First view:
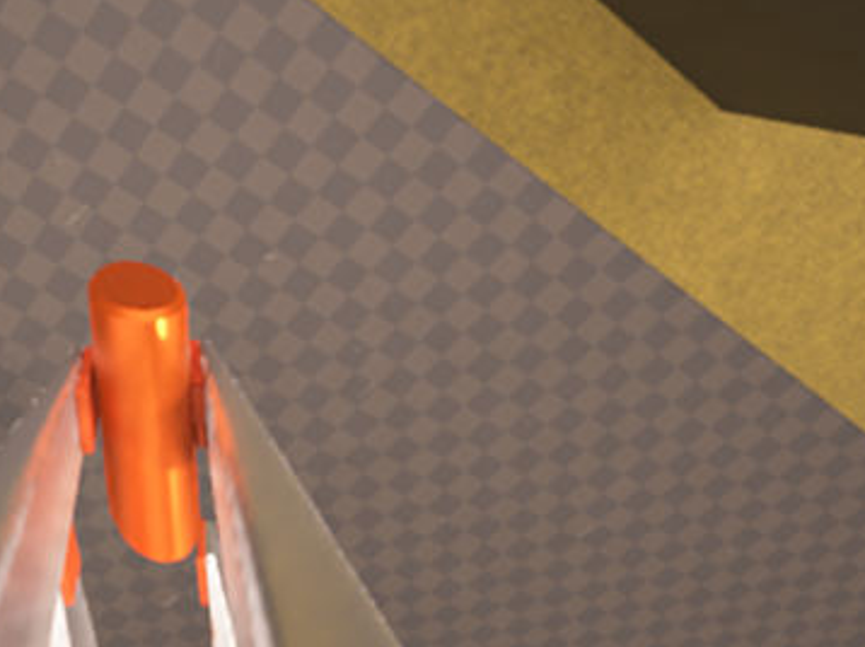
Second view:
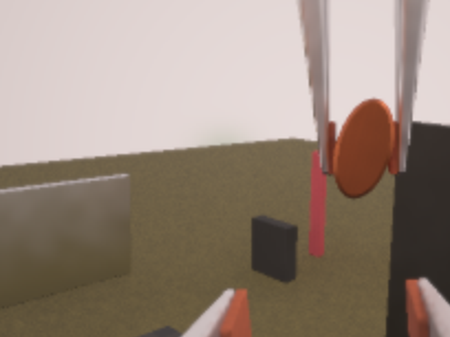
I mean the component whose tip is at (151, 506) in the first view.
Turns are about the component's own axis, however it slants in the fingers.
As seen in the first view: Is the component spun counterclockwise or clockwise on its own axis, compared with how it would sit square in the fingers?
Counterclockwise
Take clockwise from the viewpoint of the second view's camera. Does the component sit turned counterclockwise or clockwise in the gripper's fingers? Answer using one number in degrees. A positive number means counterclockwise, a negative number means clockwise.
-16
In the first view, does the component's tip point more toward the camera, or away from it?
Away
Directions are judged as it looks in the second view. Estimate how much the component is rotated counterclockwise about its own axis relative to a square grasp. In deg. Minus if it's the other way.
-16
